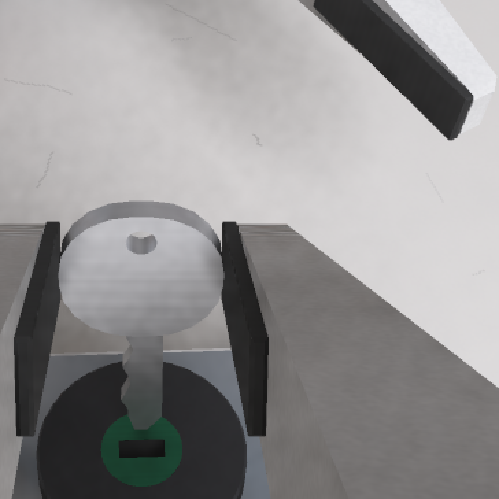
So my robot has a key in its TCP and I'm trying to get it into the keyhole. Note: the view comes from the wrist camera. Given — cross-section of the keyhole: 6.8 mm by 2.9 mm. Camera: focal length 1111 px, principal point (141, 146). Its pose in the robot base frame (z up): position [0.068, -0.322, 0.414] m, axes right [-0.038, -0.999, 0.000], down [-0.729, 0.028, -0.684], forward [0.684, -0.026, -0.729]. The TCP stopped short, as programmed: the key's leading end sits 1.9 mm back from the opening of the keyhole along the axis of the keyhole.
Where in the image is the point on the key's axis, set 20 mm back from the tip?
(141, 330)
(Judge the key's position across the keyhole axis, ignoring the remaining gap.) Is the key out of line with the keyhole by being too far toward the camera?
No
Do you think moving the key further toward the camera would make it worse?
No
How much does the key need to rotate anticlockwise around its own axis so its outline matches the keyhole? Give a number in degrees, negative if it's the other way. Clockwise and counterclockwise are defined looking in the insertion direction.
2.2
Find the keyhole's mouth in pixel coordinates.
(141, 448)
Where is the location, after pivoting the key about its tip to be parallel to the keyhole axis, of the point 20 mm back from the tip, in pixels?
(140, 350)
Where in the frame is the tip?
(140, 423)
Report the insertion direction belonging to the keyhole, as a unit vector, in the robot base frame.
[0.00, 0.00, -1.00]
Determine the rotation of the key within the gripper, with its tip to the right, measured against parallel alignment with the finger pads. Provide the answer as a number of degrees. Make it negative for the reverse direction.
-0.1
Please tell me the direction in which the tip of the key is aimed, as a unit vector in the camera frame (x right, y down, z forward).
[0.00, 0.80, 0.60]
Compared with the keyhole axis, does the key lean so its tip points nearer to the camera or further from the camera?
nearer
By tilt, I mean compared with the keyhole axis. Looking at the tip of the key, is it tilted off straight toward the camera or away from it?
Toward
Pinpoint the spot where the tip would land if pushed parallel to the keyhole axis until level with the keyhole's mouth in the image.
(140, 429)
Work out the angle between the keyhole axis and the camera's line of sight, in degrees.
28.0 deg
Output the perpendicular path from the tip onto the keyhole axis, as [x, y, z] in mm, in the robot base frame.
[-3.2, 0.0, 0.0]
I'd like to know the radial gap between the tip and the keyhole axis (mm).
3.2 mm
